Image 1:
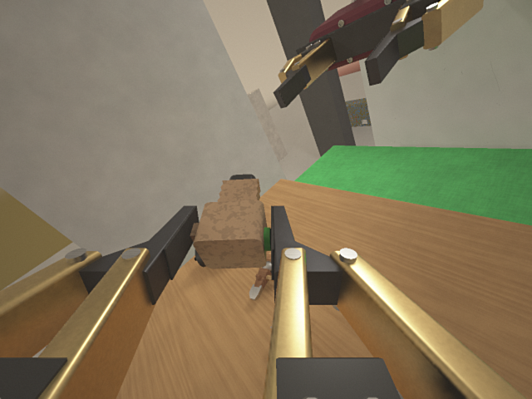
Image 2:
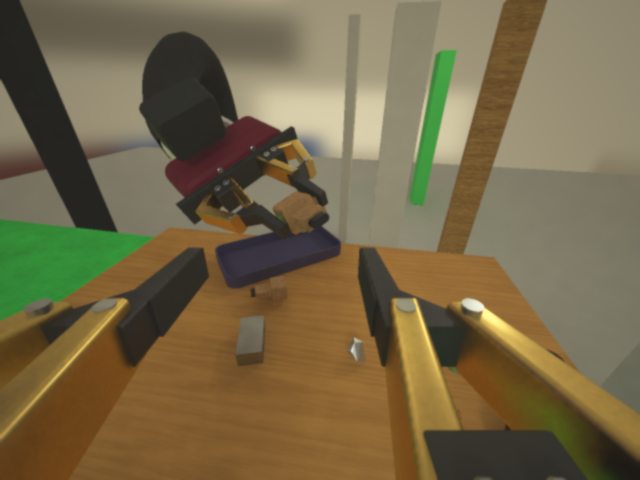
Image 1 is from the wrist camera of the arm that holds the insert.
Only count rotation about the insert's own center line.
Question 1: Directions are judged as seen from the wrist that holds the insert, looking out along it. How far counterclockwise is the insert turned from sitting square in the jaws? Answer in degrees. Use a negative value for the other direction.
5
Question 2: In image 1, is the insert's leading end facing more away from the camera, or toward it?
away
